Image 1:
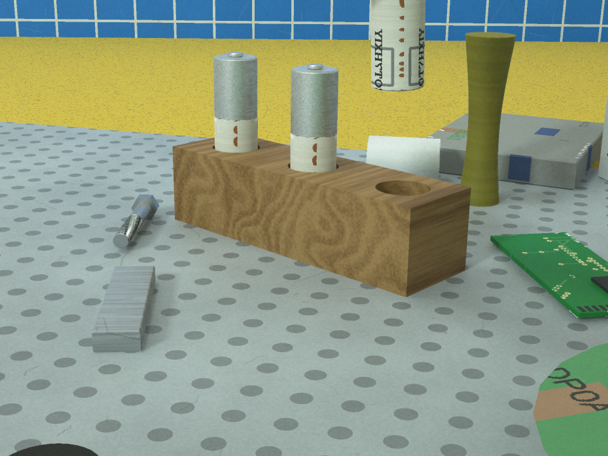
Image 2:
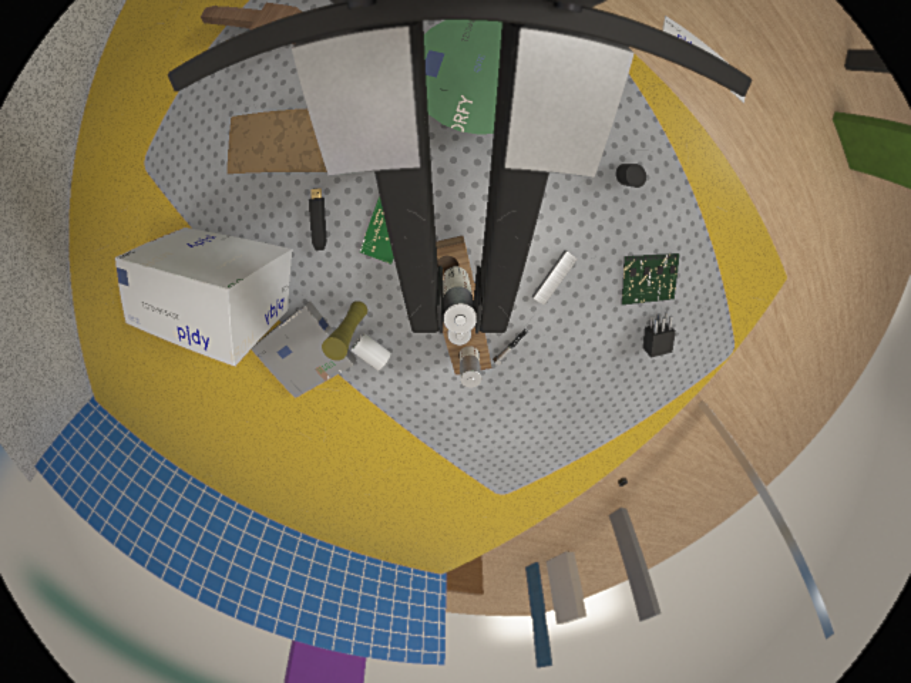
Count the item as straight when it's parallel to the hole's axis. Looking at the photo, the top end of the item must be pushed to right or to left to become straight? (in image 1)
right
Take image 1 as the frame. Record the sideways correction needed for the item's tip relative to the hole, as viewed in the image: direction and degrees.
Left, 2°
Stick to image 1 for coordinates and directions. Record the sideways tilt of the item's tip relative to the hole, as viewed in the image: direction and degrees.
Right, 2°
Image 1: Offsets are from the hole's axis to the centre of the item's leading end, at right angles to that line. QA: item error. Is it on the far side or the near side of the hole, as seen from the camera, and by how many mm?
Near side, 5 mm
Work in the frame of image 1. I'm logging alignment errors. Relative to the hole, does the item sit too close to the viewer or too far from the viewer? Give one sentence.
It sits too close to the viewer.
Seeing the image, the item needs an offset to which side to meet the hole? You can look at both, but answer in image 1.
The right
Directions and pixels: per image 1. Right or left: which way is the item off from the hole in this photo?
It's off to the left.
